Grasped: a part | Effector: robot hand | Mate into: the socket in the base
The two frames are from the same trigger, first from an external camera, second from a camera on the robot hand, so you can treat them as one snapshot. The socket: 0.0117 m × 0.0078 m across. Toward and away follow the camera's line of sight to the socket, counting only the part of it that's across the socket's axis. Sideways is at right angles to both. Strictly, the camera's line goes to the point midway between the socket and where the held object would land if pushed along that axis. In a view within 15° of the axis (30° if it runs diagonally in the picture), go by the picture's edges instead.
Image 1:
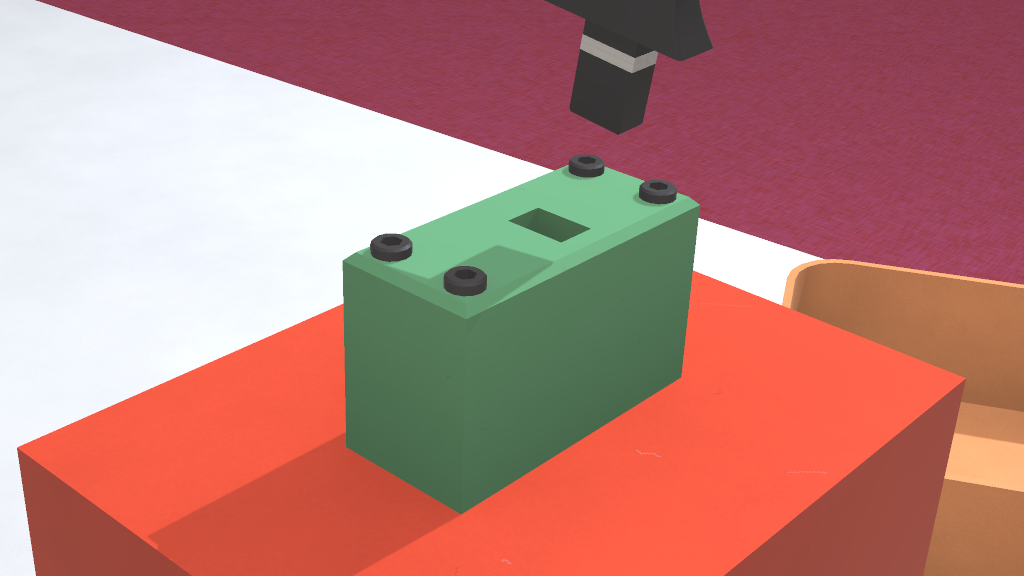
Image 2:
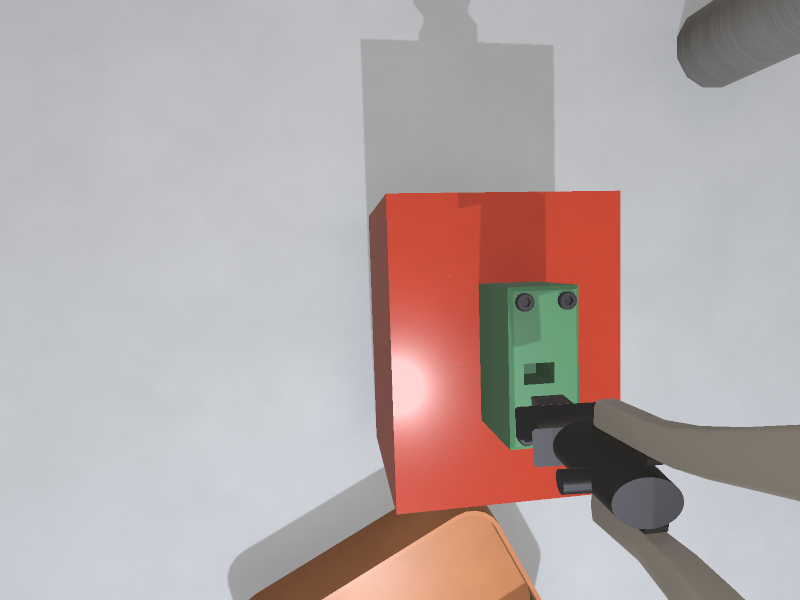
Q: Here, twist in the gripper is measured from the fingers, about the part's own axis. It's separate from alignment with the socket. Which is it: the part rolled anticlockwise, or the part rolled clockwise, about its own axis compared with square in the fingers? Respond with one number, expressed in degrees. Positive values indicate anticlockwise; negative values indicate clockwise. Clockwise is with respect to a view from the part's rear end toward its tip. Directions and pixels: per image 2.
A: 4
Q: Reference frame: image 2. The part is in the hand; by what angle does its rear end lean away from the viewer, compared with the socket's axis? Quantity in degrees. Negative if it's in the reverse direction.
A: -7
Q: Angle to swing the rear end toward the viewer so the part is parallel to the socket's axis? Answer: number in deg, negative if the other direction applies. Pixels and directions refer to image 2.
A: -7
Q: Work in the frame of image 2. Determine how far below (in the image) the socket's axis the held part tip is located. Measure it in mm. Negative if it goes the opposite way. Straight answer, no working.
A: 7.9
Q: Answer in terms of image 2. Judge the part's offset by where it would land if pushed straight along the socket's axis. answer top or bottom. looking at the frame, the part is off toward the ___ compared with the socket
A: bottom
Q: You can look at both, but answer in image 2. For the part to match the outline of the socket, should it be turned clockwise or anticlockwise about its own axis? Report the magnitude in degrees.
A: 2° clockwise
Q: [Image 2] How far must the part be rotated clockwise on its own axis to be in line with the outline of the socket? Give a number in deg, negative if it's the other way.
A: 2
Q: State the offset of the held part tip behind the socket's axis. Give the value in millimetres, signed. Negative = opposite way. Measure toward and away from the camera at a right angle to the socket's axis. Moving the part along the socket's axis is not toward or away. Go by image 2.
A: -1.8
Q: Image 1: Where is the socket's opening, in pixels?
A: (549, 224)
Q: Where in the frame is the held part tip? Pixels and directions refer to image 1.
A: (605, 118)
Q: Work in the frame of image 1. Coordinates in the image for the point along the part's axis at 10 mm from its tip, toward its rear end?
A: (616, 61)
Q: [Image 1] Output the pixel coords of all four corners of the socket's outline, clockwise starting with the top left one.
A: (507, 220), (538, 207), (591, 228), (561, 242)
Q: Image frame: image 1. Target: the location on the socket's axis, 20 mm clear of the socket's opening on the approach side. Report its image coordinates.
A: (555, 112)
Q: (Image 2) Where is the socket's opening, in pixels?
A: (539, 373)
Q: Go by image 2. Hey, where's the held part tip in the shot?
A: (546, 404)
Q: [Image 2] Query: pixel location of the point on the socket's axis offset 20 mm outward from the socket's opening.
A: (564, 386)
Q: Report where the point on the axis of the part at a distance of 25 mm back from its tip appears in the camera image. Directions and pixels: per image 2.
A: (572, 429)
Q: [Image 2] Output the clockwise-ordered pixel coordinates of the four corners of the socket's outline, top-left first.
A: (523, 363), (554, 362), (554, 382), (524, 385)
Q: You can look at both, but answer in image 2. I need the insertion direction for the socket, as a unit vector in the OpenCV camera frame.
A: [-0.14, -0.06, 0.99]
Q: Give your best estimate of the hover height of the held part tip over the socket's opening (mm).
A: 19.1
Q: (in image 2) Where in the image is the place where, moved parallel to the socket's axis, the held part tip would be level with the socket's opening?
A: (524, 389)
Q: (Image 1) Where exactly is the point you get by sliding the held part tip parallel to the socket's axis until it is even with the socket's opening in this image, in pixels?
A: (597, 225)
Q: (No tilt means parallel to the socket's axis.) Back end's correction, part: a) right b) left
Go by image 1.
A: b
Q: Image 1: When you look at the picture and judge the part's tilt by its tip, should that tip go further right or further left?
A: The tip should go further right.
